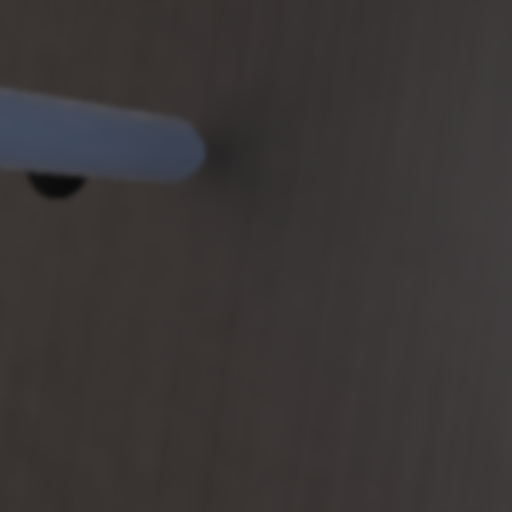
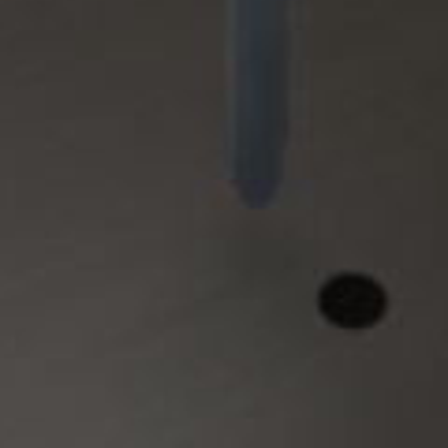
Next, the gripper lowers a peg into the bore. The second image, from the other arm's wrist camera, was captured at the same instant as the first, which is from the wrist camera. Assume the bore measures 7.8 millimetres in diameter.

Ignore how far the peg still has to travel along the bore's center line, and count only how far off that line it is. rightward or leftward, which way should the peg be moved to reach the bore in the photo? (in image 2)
rightward
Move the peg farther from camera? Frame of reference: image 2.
No
